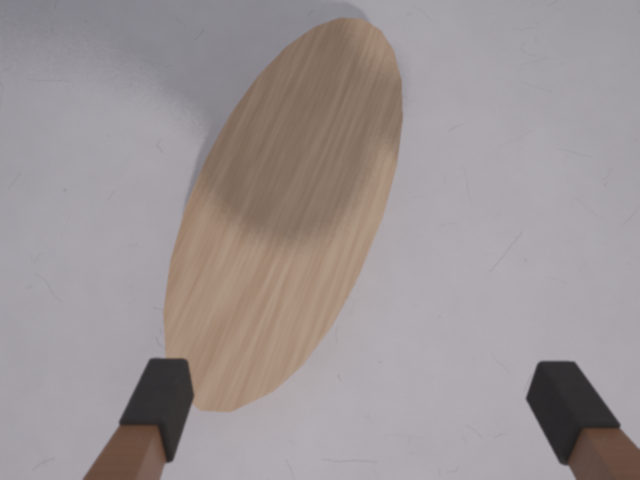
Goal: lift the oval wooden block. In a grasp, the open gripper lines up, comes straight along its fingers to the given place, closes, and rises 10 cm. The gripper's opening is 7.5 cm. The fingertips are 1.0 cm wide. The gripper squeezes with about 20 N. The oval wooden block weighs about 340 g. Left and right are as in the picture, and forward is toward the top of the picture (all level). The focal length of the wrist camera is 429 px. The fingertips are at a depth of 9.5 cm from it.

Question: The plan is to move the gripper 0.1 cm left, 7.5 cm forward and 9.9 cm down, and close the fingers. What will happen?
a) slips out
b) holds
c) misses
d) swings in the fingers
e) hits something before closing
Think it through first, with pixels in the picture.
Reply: Open fingertips: [259, 214] and [411, 215]
Their height above the table: 2.6 cm
Way in: a finger hits the oval wooden block at [238, 246].
Answer: e

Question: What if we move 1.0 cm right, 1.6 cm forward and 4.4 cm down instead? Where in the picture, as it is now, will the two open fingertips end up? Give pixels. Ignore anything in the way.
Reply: [263, 324] and [489, 326]

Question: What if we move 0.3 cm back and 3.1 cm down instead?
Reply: [220, 385] and [480, 387]

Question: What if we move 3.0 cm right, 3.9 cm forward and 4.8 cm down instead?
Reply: [323, 258] and [534, 260]

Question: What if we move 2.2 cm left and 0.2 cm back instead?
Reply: [91, 389] and [432, 391]

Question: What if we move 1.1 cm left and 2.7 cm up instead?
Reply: [78, 380] and [543, 383]

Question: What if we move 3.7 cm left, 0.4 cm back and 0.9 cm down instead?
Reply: [46, 396] and [362, 398]

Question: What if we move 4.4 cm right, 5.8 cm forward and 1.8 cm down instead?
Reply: [370, 176] and [618, 178]

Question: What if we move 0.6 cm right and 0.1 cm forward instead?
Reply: [218, 373] and [554, 376]
